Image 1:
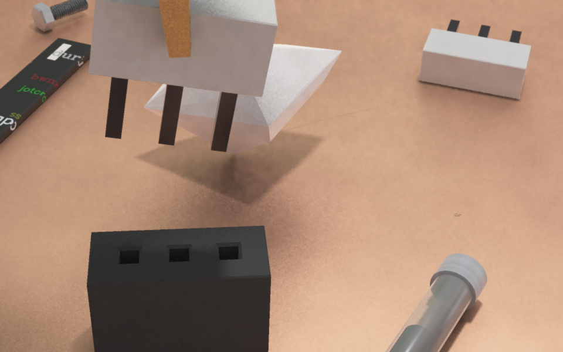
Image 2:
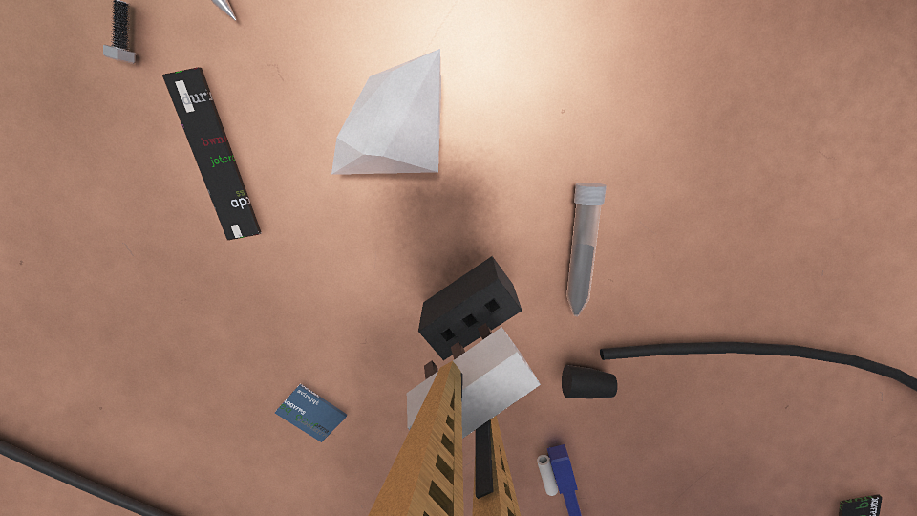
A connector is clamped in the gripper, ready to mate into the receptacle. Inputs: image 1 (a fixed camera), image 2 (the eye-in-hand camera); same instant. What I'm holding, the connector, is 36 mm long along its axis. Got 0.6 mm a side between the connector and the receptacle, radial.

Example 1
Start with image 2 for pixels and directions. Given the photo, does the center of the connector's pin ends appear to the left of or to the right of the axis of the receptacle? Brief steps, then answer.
Leading end at (457, 347), receptacle at (469, 321)
Gap along the axis ≈ 28.5 mm
Pushed straight in, it lands at (457, 312)
Its miss has a component of 12.3 px left
Scale that way ≈ 2.29 px/mm
Offset = 12.3 / 2.29 = 5.4 mm
So: left

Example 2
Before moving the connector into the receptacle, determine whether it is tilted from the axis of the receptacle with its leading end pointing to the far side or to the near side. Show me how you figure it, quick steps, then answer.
If it were straight, the connector would be seen about 32° from end-on
It's seen about 27° from end-on
Its tail end leans 32 - 27 = 5° to the near side, so its leading end points to the far side
So: far side

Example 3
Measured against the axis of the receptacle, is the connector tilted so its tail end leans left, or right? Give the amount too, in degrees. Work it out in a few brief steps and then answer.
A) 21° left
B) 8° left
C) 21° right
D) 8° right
Leading end at (457, 347)
30 mm back along its center line: (471, 393)
If it were straight, that would be at (457, 402)
The difference has a component of 13.8 px right
At about 3.37 px/mm, that's 13.8 / 3.37 = 4.1 mm
Its tail end leans asin(4.1 / 30) = 8° that way, so its leading end points left
So: D

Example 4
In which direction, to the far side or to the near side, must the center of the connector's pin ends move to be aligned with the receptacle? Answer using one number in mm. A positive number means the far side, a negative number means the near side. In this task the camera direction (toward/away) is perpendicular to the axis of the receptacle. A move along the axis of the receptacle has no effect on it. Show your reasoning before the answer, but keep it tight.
Image 2: leading end at (457, 347), receptacle at (469, 321)
Image 1: leading end at (166, 140), receptacle at (179, 252)
Let g be the gap along the axis, d the offset away from image 2's camera, and s the offset to the right in image 2
s ≈ -5.4 mm
In image 2 it looks 9.3 mm out along the axis: 0.47 g + 0.88 d + 0.03 s = 9.3
In image 1 it looks 25.8 mm out along the axis: 0.75 g - 0.55 d - 0.37 s = 25.8
Solving: g = 28.5 mm, d = -4.5 mm
So: +4.5
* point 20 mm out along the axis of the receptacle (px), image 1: (176, 187)
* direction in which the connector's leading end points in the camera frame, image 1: [-0.19, 0.79, 0.58]
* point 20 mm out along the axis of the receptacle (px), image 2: (471, 345)
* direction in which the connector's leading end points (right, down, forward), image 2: [-0.15, -0.24, 0.96]
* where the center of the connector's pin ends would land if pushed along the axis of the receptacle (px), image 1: (170, 235)
